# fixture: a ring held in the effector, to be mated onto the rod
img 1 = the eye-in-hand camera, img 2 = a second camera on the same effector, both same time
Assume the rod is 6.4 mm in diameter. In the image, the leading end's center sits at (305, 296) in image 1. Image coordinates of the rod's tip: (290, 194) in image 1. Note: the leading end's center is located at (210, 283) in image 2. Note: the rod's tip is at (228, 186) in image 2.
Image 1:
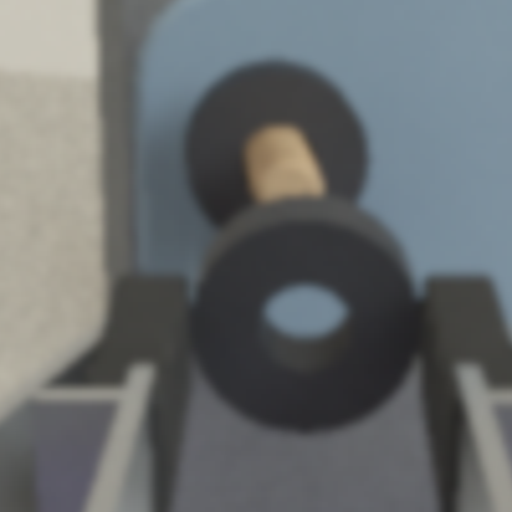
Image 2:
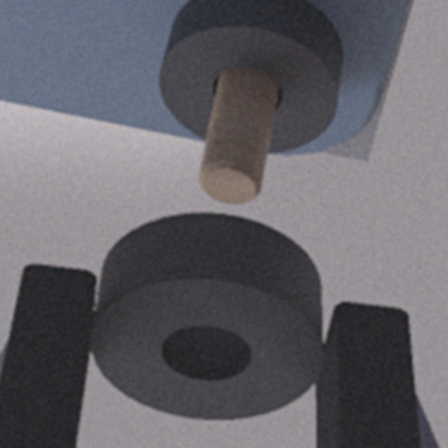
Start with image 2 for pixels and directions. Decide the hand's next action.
Swing the ring's back end 6 degrees left and 3 degrees away from the camera, pivoting on its leading end. Shift the ring 5.1 mm away from the camera. Then guide it straight on.
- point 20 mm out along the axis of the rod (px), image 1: (313, 257)
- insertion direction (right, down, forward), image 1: [-0.11, -0.23, 0.97]
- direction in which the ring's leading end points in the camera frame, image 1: [0.00, -0.29, 0.96]
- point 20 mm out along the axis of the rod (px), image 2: (193, 367)
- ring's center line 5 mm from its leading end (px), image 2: (207, 333)
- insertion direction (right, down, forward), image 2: [0.19, -0.63, 0.75]
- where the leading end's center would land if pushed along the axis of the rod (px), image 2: (236, 153)
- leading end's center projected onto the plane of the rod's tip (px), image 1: (289, 246)
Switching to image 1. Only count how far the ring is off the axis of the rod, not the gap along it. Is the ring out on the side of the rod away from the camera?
Yes
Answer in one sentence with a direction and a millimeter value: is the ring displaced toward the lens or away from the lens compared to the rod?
It is displaced 4.8 mm away from the lens.
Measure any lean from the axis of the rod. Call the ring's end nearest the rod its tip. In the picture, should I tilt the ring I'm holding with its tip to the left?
Yes
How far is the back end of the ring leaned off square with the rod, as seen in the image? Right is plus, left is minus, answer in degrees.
-7°
